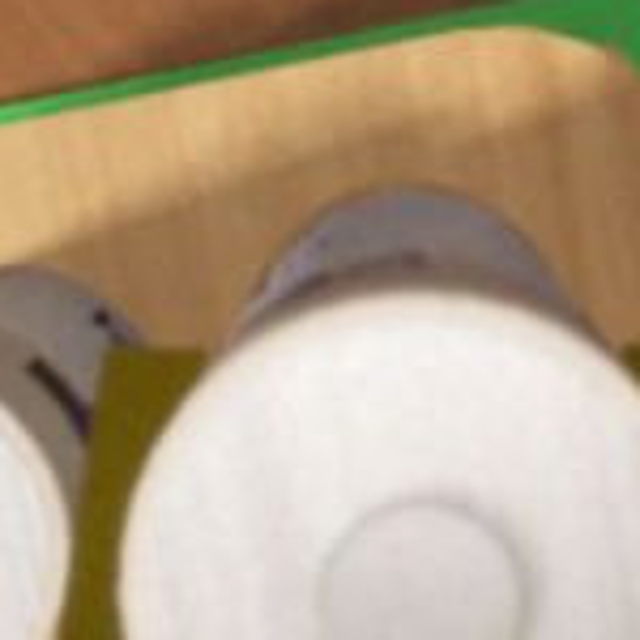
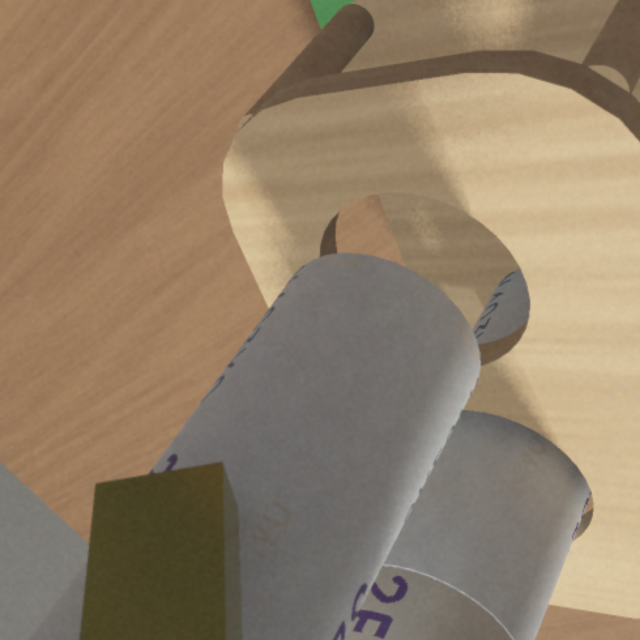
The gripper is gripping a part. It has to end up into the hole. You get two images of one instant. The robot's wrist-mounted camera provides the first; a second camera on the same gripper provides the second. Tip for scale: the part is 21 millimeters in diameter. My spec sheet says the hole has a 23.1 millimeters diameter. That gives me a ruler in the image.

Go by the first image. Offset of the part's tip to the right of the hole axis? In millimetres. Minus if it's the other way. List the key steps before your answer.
Tip at (412, 347), hole at (408, 343)
Gap along the axis ≈ 8.7 mm
Pushed straight in, it lands at (412, 331)
Its miss has a component of 3.9 px to the right
Scale that way ≈ 13.96 px/mm
Offset = 3.9 / 13.96 = 0.3 mm
So: 0.3

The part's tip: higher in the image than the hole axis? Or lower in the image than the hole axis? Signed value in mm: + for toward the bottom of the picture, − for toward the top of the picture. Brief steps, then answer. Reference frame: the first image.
Tip at (412, 347), hole at (408, 343)
Gap along the axis ≈ 8.7 mm
Pushed straight in, it lands at (412, 331)
Its miss has a component of 11.5 px toward the top of the picture
Scale that way ≈ 13.93 px/mm
Offset = 11.5 / 13.93 = 0.8 mm
So: -0.8
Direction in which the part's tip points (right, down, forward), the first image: [-0.03, -0.22, 0.97]
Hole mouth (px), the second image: (420, 285)
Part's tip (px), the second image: (379, 335)
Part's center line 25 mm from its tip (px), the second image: (265, 520)
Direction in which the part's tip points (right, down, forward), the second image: [0.49, -0.64, 0.60]
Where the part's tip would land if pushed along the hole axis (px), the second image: (412, 282)
